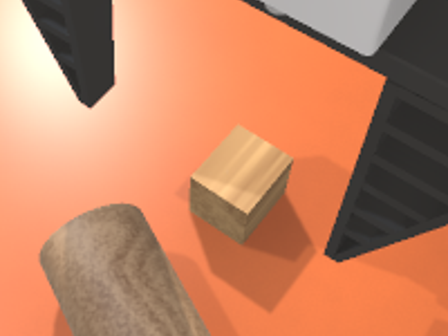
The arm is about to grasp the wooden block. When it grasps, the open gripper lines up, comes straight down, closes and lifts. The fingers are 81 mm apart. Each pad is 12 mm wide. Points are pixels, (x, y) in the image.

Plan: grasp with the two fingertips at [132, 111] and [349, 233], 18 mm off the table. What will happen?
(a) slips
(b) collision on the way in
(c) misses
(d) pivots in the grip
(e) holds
e
